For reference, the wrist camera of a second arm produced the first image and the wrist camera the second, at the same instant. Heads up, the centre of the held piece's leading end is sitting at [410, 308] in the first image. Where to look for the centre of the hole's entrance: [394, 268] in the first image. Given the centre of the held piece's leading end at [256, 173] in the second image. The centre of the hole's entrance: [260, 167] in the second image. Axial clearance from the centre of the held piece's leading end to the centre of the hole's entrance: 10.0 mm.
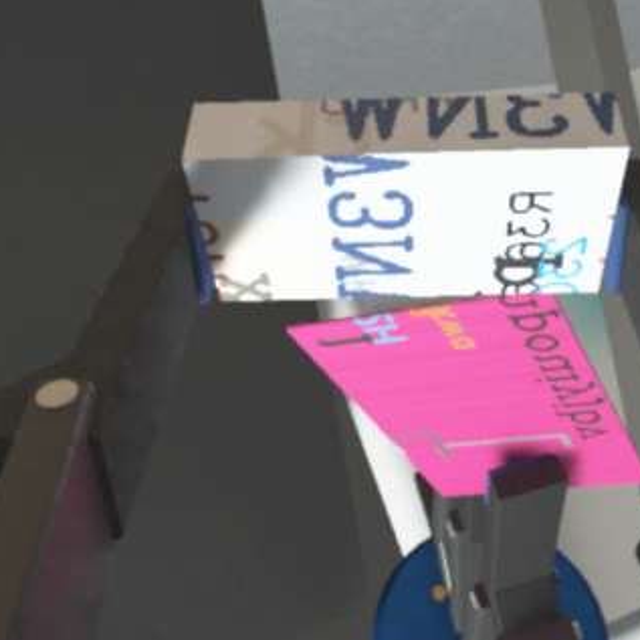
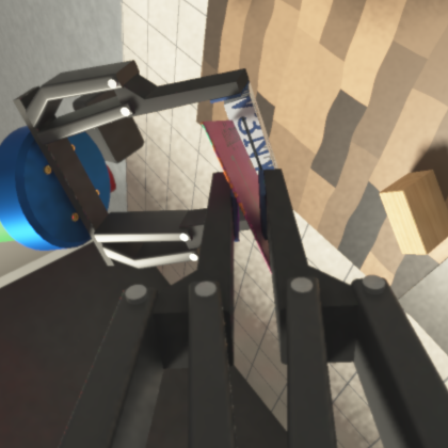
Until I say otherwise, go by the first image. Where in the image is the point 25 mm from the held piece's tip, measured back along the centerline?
[457, 372]

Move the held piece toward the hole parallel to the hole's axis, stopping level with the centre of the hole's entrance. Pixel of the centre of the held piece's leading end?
[409, 276]

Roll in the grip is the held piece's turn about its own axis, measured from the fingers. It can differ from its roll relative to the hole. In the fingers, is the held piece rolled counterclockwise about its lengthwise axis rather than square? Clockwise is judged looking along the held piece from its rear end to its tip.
yes

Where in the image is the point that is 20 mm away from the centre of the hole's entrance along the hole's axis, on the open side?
[397, 330]

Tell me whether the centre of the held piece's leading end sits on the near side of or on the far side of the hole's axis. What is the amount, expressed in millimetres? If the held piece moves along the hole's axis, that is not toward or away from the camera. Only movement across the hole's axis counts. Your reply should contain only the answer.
2.0 mm to the near side

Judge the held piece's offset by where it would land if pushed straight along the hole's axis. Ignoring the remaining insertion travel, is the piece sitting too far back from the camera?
No.

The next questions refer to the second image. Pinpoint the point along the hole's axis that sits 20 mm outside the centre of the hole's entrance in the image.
[263, 187]

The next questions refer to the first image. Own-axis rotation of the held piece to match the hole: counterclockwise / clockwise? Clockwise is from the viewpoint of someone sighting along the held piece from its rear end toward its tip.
clockwise

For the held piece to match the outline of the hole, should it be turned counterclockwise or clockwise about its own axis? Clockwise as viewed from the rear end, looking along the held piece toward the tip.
clockwise

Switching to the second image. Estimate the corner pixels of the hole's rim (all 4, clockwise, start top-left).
[241, 119], [244, 117], [277, 210], [274, 211]

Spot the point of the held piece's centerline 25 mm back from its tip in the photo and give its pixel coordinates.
[253, 180]

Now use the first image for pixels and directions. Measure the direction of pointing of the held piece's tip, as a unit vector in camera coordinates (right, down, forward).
[-0.40, -0.63, -0.67]

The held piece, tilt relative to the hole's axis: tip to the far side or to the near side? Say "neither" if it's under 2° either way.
neither

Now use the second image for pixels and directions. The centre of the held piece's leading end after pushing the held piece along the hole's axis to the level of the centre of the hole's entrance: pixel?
[254, 163]

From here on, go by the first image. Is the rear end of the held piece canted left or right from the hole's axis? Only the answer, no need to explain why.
right

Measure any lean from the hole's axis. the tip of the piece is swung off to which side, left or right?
left

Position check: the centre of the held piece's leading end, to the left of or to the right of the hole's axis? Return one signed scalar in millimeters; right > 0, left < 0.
+2.7

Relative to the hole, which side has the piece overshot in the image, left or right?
Right
